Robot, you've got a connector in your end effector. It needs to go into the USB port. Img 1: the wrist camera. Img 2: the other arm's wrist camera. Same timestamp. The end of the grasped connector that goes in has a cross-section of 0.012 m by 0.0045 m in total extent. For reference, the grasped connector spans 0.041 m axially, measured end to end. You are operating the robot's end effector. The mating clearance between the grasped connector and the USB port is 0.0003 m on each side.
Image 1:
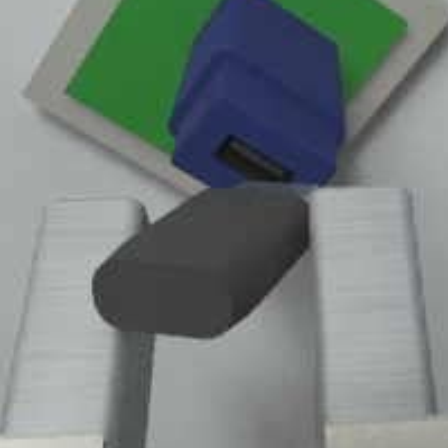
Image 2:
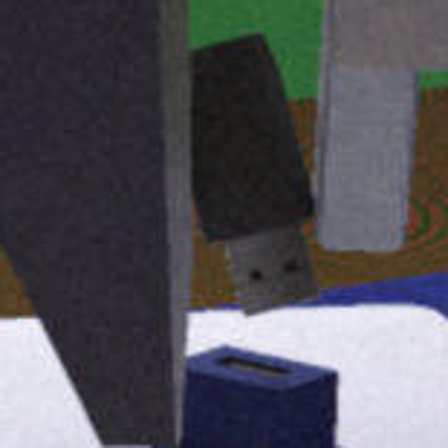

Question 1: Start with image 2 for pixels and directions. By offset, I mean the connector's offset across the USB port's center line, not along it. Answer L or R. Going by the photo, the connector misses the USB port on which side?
R

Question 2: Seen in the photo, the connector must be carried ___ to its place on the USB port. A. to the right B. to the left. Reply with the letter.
B

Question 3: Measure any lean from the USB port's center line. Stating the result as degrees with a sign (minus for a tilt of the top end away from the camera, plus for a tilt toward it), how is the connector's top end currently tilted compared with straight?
-14°

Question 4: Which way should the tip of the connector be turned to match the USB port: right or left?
Left

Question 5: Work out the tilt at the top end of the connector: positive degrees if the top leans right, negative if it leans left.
-17°
